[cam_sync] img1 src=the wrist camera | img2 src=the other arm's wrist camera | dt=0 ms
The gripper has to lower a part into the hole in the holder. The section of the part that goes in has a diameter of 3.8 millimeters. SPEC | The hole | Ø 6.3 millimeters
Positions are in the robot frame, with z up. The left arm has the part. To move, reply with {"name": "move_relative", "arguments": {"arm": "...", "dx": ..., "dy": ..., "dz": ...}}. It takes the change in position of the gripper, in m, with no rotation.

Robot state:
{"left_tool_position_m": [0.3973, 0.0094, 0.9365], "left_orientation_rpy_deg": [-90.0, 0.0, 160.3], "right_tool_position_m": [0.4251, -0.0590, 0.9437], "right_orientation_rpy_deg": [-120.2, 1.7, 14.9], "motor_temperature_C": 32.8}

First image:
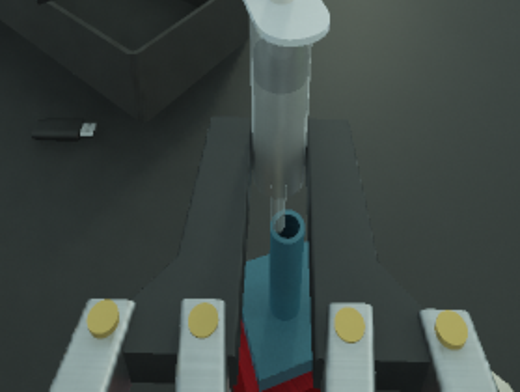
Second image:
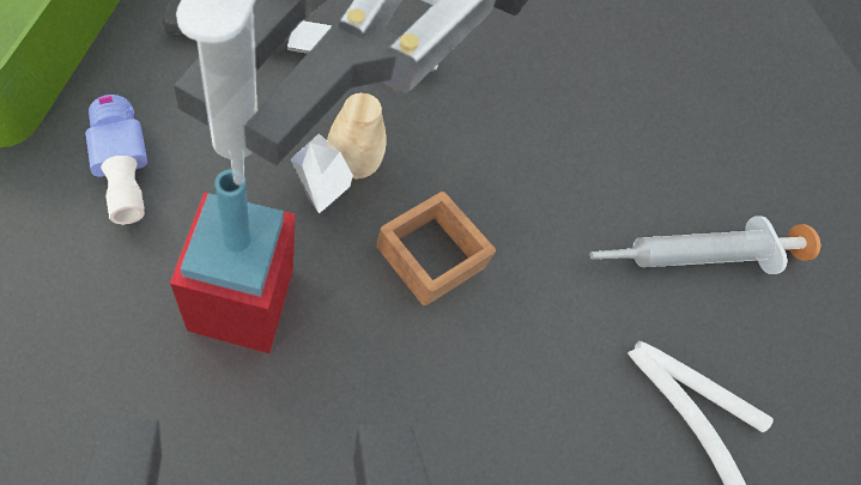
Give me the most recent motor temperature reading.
32.8 C
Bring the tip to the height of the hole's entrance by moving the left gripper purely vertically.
{"name": "move_relative", "arguments": {"arm": "left", "dx": 0.0000, "dy": 0.0000, "dz": -0.0018}}
